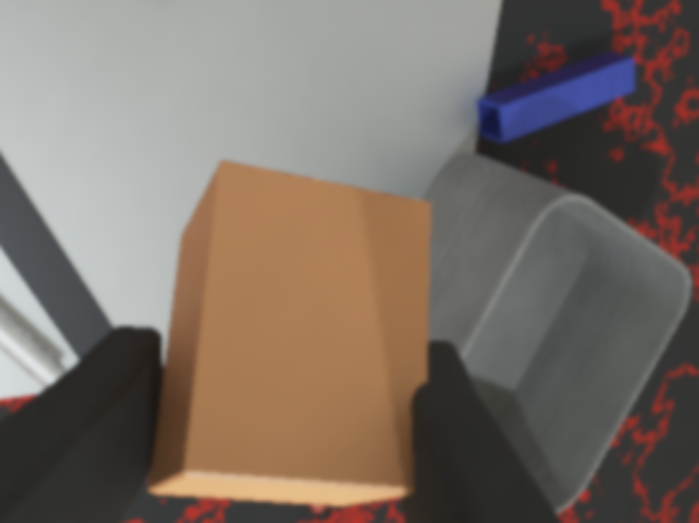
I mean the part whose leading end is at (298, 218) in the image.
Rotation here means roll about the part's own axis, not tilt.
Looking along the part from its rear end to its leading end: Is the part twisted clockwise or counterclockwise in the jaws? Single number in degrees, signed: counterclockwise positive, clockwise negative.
-19.8

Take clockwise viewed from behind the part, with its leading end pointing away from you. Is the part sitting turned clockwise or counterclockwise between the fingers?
clockwise
